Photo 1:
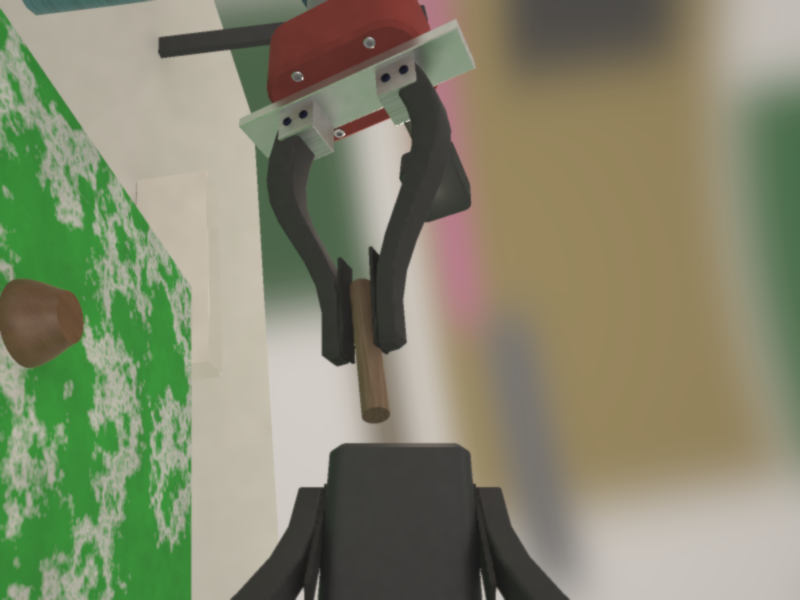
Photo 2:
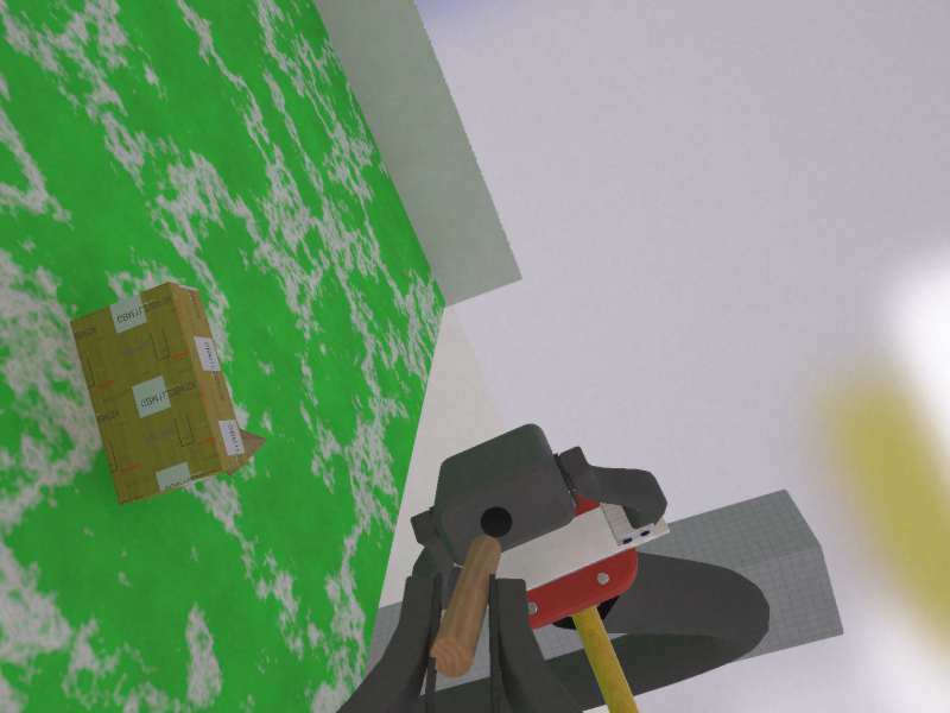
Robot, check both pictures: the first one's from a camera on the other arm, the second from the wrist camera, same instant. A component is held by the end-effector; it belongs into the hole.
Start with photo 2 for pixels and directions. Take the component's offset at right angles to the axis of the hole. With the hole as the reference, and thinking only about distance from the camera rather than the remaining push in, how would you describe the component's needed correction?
Closer to the camera
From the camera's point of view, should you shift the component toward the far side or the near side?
The near side
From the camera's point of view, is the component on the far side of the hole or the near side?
The far side
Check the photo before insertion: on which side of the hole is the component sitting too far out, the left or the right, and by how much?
The left, 3.4 mm
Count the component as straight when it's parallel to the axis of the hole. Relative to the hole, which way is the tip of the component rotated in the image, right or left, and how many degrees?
Right, 8 degrees
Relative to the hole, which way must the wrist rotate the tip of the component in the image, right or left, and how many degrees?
Left, 8 degrees
